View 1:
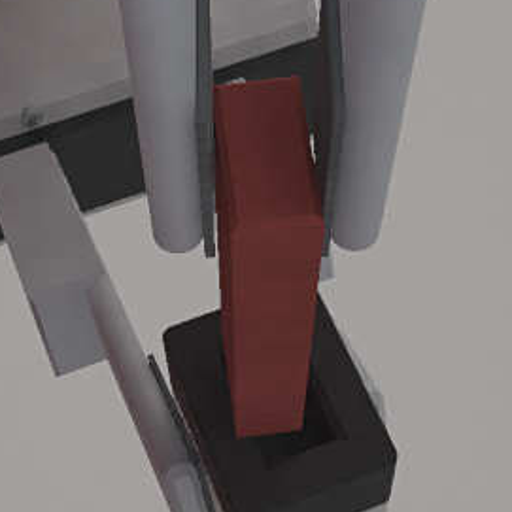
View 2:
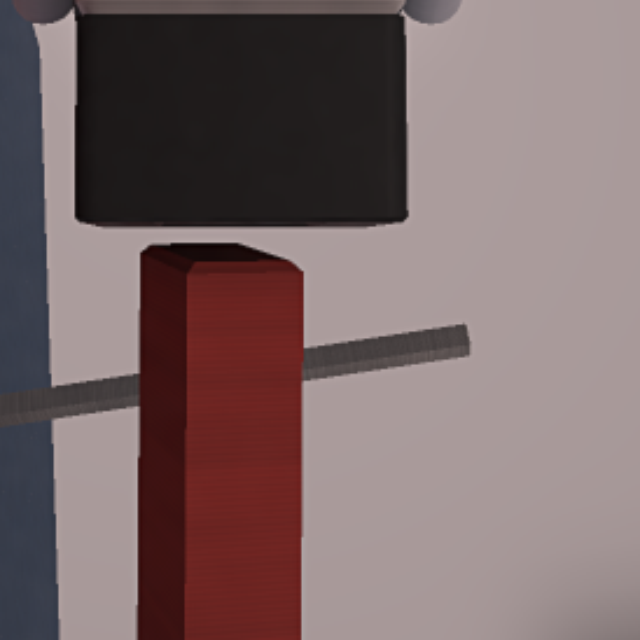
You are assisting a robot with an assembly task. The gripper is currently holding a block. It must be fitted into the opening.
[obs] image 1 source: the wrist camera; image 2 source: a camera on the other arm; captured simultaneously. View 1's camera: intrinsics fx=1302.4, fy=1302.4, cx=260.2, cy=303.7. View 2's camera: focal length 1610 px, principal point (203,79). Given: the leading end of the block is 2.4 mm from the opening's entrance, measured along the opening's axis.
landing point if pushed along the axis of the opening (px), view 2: (217,224)
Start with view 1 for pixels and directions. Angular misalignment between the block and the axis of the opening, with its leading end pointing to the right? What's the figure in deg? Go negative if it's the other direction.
-1
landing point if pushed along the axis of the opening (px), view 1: (260,385)
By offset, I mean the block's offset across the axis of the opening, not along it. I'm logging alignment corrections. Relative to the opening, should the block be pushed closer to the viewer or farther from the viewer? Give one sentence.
It should be pushed closer to the viewer.
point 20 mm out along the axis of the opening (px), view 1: (275,333)
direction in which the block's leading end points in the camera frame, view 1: [-0.01, 0.41, 0.91]
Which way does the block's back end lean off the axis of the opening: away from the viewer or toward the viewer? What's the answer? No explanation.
toward
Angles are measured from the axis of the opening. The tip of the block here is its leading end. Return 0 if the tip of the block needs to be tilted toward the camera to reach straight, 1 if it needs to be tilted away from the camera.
0
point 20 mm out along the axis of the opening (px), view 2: (237,449)
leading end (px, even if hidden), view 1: (260,378)
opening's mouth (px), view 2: (237,225)
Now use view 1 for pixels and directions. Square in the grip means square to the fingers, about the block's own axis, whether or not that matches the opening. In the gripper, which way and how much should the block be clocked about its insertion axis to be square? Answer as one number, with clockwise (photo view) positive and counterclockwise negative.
7°
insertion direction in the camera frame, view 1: [0.02, 0.49, 0.87]
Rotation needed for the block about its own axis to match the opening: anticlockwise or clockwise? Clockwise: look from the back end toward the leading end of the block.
anticlockwise
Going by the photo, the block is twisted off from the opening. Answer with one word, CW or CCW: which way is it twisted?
CW
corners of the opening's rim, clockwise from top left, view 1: (218,351), (286,326), (337,435), (266,462)
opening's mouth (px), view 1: (276,393)
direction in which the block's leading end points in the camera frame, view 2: [0.01, -1.00, 0.01]
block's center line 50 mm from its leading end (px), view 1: (264,233)
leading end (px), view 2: (217,251)
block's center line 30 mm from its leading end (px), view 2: (214,589)
